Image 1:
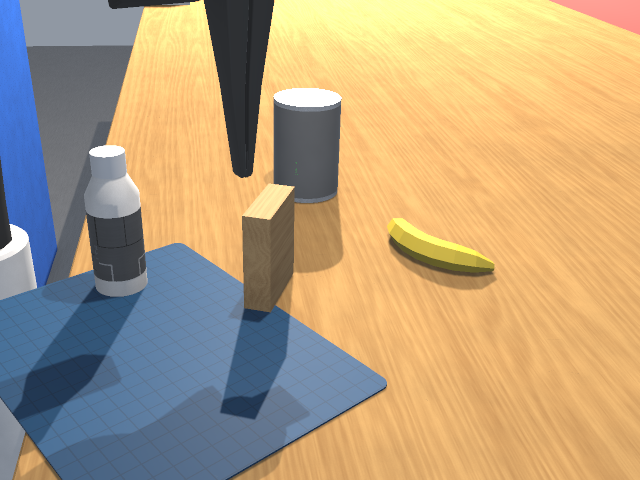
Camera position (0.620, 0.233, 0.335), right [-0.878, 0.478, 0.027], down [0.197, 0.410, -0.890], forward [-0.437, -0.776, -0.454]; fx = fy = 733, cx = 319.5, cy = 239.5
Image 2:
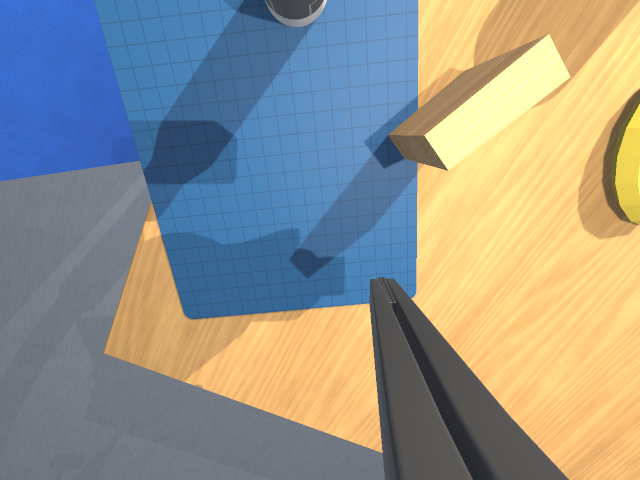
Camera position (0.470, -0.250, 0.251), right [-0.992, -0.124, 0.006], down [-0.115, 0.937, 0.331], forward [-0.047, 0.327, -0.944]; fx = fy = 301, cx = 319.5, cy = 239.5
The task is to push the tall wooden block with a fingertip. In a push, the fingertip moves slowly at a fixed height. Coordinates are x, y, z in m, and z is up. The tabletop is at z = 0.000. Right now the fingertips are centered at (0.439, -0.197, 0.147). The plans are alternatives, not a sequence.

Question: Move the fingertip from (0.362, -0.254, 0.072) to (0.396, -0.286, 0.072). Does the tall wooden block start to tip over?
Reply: Yes

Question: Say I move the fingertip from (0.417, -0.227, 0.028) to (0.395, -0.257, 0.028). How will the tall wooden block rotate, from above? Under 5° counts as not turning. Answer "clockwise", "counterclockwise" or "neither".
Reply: neither
